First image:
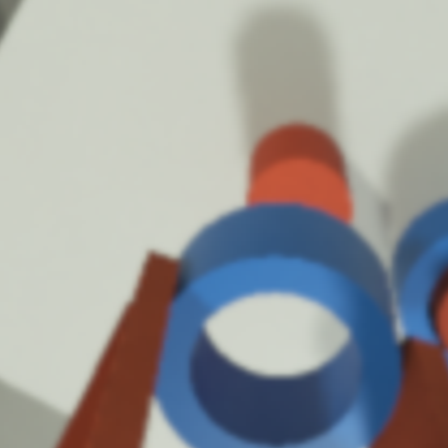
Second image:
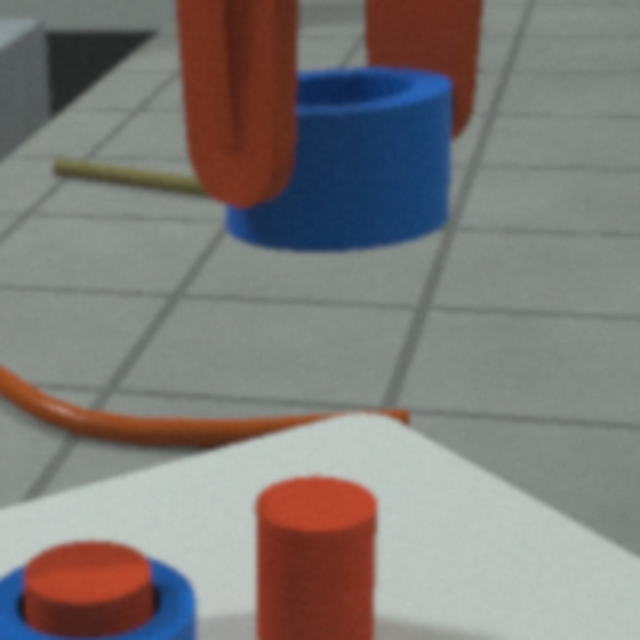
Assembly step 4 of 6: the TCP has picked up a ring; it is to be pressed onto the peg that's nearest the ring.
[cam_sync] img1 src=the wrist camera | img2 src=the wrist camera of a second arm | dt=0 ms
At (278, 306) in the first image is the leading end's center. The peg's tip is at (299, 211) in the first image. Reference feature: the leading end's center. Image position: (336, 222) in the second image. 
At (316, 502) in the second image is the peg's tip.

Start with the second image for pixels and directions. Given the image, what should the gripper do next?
Tilt the ring's back end 2° towards the camera, pivoting on its leading end. Shift the ring 2.3 mm left and 2.5 mm towards the camera. Then slide it straight on.
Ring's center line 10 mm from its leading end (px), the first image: (276, 342)
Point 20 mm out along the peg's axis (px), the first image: (301, 256)
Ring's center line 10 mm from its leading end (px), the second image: (335, 146)
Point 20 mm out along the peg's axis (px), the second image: (317, 372)
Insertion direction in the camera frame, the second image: [0.07, 0.89, 0.46]
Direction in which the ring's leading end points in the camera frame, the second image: [0.09, 0.91, 0.41]
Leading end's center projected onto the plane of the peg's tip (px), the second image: (332, 494)
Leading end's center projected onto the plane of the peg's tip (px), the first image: (278, 204)
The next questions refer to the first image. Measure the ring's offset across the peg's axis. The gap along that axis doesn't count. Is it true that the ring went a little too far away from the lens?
No
